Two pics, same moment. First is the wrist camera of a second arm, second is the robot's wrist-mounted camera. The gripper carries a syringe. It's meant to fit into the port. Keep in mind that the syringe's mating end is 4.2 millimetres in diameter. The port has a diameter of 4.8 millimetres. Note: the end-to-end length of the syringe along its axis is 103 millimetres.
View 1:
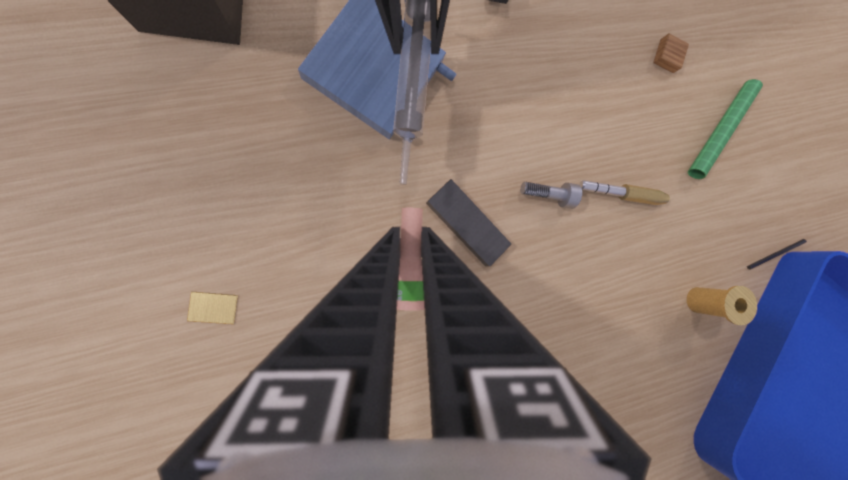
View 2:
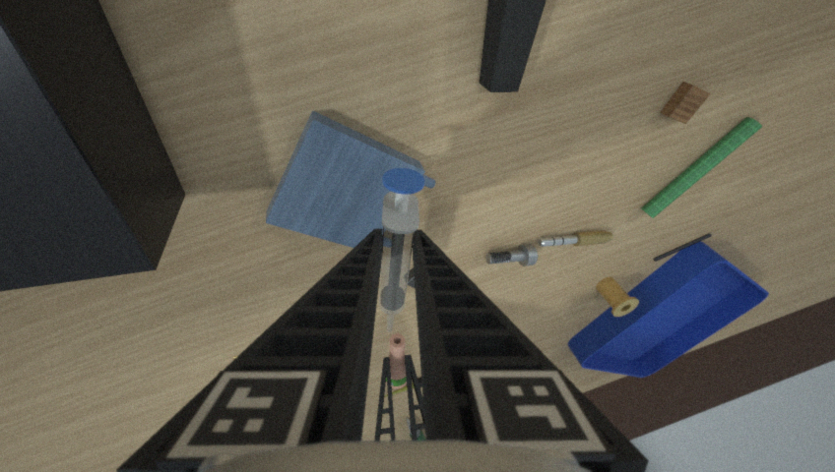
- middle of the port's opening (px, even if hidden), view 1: (412, 209)
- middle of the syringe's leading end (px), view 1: (403, 184)
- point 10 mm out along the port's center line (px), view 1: (413, 187)
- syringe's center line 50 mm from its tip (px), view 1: (413, 78)
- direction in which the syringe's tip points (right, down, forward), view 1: [-0.09, 1.00, -0.03]
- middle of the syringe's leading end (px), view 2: (389, 329)
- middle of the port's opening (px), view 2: (397, 340)
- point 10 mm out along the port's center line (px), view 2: (397, 330)
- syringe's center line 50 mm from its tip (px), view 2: (394, 271)
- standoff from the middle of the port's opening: 11 mm
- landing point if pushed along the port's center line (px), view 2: (389, 340)
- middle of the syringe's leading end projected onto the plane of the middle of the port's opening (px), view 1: (402, 208)
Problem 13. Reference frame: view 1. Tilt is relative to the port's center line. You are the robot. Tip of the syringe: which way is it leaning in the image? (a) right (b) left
b
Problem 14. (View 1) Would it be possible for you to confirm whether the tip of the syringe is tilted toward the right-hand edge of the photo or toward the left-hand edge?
It is tilted toward the left-hand edge.
